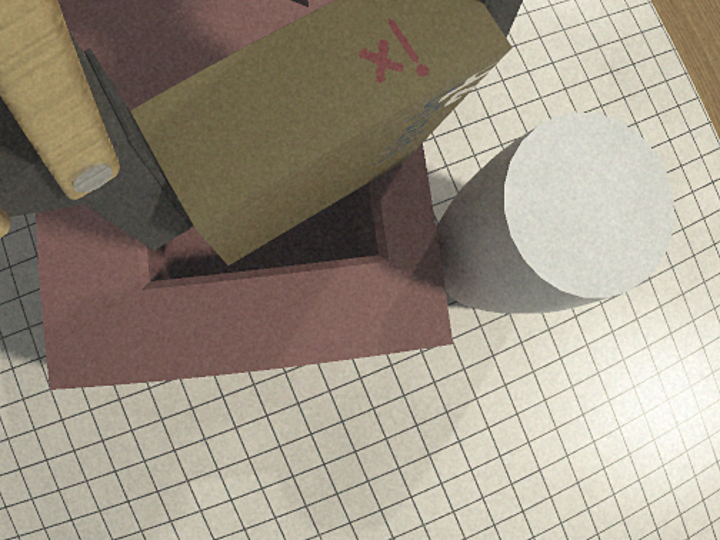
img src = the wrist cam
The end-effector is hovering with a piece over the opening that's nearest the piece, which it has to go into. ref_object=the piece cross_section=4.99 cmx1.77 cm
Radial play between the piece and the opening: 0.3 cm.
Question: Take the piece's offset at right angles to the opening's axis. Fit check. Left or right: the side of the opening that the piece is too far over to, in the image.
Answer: Right
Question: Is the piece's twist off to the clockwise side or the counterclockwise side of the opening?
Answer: counterclockwise
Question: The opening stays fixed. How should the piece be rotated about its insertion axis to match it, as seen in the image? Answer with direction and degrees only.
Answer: clockwise 24 degrees
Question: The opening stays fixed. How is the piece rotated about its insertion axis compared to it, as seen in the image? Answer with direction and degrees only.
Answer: counterclockwise 24 degrees
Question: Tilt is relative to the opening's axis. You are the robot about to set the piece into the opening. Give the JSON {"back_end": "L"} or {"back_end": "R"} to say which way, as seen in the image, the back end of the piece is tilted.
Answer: {"back_end": "R"}
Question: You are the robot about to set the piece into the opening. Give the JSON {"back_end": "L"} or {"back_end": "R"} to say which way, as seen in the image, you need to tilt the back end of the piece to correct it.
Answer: {"back_end": "L"}
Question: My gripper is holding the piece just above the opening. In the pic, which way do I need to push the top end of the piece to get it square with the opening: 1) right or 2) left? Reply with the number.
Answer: 2
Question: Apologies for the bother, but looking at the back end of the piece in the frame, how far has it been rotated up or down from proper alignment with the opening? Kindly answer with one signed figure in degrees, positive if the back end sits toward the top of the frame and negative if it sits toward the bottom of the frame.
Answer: -2°
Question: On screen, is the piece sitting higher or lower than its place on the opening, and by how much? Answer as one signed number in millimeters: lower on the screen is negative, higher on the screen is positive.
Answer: +9.3 mm
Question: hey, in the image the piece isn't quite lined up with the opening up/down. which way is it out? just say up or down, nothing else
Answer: up
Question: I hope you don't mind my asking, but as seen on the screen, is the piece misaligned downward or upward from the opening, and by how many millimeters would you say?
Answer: Upward, 9.3 mm
